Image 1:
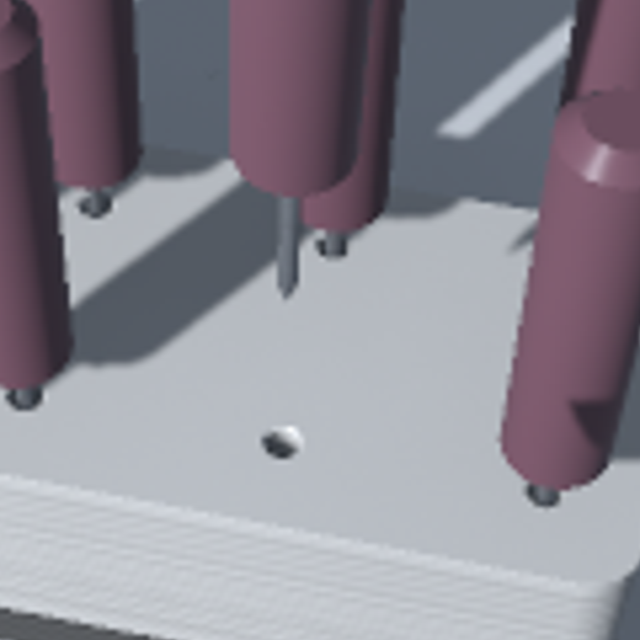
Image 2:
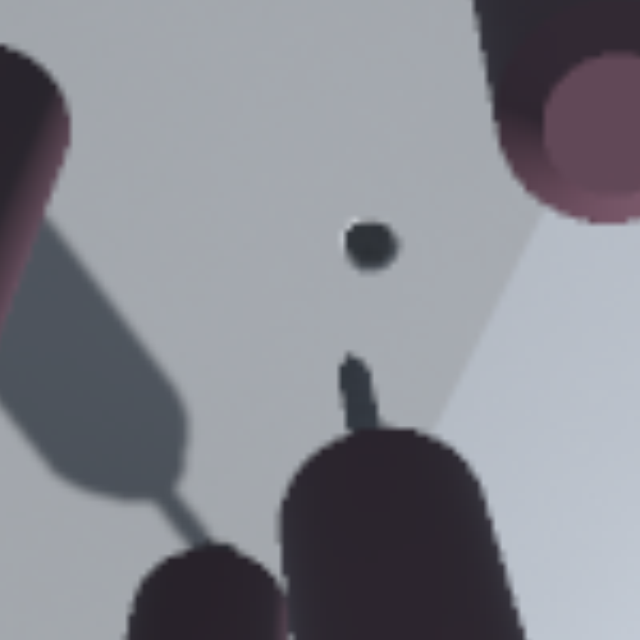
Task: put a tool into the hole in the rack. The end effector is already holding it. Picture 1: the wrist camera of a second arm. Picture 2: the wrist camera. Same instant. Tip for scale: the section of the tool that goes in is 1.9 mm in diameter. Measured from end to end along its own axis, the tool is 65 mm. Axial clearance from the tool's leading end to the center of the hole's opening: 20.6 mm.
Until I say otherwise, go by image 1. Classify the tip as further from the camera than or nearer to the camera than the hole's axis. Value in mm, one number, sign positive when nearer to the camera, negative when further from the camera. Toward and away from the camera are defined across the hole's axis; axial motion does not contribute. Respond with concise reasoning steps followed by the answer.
Image 1: tip at (286, 300), hole at (282, 442)
Image 2: tip at (350, 355), hole at (369, 244)
Let g be the gap along the axis, d the offset away from image 1's camera, and s the offset to the right in image 1
s ≈ 0.0 mm
In image 1 it looks 12.9 mm out along the axis: 0.57 g + 0.82 d = 12.9
In image 2 it looks -1.2 mm across the axis (right is positive): -0.97 d + 0.24 s = -1.2
Solving: g = 20.9 mm, d = 1.2 mm
So: -1.2
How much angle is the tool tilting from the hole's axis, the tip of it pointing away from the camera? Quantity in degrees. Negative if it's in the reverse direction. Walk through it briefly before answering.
Tip at (286, 300)
30 mm back along its center line: (297, 82)
If it were straight, that would be at (293, 60)
The difference has a component of 21.0 px nearer to the camera
At about 8.98 px/mm, that's 21.0 / 8.98 = 2.3 mm
Its rear end leans asin(2.3 / 30) = 4° that way, so its tip points further from the camera
So: 4
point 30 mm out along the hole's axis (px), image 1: (287, 243)
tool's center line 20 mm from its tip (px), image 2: (379, 502)
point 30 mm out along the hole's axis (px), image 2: (371, 424)
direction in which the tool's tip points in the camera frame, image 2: [-0.15, -0.36, 0.92]
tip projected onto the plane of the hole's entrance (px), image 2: (350, 239)
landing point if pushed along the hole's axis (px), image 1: (283, 431)
